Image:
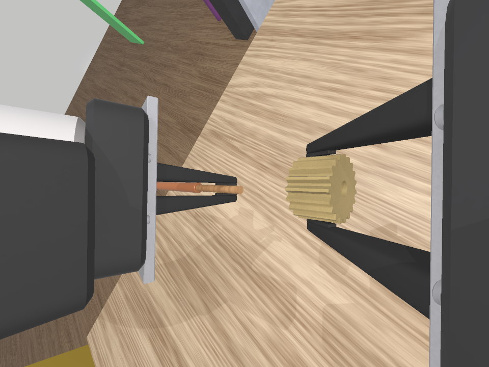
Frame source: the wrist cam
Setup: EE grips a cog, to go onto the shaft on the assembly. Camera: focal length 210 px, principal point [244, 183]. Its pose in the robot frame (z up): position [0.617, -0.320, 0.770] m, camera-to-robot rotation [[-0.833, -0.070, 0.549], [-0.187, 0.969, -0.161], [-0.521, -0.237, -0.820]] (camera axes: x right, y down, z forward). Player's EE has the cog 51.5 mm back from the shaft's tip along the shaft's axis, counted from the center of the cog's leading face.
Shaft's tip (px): [240, 190]
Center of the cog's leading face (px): [302, 187]
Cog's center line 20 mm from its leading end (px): [342, 188]
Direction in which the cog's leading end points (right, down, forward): [-0.69, -0.01, 0.73]
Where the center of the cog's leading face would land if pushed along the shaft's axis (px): [237, 185]
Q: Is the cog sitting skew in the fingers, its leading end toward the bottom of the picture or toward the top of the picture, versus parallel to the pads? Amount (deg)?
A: 0.0°
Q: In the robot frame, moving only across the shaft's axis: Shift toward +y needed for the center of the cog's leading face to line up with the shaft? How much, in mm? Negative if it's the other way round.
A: 2.2
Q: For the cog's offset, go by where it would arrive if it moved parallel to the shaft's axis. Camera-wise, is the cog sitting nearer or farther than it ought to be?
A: nearer
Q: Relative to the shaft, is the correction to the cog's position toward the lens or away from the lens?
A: Away from the lens
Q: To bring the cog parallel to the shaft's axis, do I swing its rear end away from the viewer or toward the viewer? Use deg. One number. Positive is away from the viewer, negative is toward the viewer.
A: 0.0
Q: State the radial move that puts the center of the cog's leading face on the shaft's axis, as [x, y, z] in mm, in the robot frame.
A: [-0.9, 2.2, -3.8]
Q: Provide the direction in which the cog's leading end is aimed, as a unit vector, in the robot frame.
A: [0.97, 0.00, -0.23]
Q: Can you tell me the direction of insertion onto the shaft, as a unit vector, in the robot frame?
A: [0.97, 0.00, -0.23]
